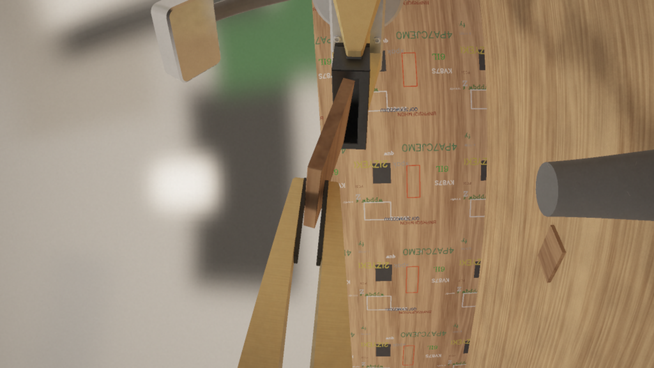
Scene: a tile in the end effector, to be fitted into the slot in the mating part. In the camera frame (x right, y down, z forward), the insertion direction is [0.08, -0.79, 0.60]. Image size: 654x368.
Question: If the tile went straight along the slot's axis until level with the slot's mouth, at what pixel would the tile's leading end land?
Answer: [344, 100]
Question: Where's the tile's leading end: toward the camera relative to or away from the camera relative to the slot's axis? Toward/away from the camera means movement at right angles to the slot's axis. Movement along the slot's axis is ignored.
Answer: Toward
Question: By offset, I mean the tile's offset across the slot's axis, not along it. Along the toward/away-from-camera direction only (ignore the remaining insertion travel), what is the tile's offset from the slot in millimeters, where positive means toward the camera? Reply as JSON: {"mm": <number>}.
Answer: {"mm": 7}
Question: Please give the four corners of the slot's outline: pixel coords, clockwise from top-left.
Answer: [342, 79], [359, 79], [357, 143], [343, 143]
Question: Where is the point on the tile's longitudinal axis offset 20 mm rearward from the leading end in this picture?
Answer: [331, 146]
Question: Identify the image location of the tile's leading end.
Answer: [343, 112]
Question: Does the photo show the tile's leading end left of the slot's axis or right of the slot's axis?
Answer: Left
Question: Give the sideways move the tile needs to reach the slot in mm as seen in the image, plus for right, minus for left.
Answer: +3 mm
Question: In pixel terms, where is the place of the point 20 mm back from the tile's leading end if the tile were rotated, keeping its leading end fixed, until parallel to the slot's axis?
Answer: [340, 147]
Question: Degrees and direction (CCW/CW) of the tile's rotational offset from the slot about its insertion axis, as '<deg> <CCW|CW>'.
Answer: 8 CW
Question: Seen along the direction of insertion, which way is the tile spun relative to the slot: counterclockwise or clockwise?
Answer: It's spun clockwise.
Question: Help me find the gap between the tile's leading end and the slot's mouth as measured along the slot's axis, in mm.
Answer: 8
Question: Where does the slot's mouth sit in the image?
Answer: [350, 113]
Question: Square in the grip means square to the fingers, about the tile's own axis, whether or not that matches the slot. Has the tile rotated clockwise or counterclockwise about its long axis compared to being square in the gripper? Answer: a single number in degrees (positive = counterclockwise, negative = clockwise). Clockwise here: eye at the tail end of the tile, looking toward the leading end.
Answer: 0
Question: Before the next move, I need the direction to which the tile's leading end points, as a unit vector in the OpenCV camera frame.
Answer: [0.26, -0.78, 0.58]
